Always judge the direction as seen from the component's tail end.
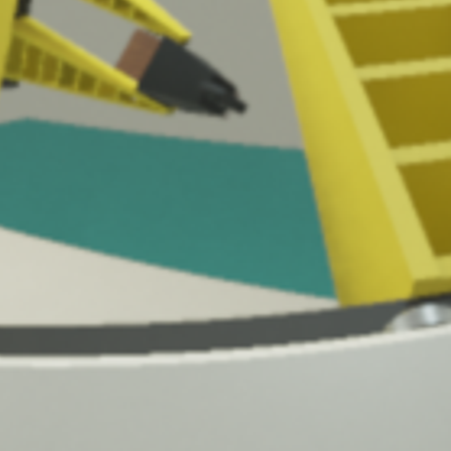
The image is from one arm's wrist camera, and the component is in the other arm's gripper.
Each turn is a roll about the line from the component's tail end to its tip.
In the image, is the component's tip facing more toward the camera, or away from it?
Toward
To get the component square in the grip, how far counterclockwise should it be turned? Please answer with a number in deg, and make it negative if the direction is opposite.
-27.2
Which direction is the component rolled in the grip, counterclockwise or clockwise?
Counterclockwise
